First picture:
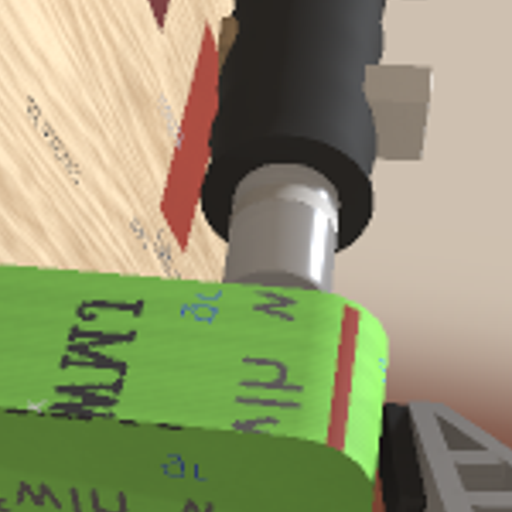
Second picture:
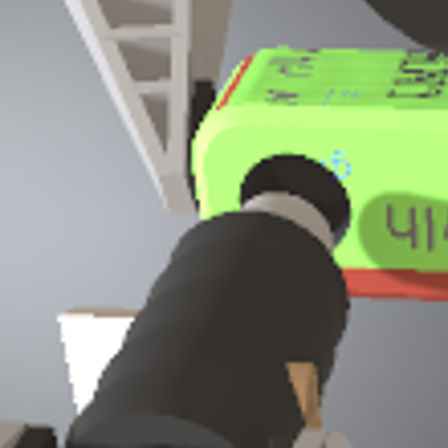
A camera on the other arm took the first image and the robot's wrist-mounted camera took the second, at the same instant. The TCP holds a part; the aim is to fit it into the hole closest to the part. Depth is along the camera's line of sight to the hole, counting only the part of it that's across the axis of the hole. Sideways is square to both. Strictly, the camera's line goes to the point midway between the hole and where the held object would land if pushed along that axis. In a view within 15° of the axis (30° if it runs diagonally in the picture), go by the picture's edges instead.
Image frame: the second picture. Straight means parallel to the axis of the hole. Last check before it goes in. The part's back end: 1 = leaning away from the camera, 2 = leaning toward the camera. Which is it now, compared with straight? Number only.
2
